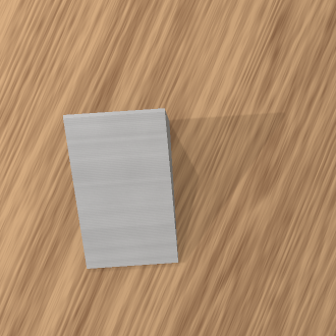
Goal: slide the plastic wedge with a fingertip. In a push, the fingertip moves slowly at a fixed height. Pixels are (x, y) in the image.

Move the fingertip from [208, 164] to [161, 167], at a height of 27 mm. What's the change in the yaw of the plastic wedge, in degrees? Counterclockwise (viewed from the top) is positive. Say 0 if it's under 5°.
0
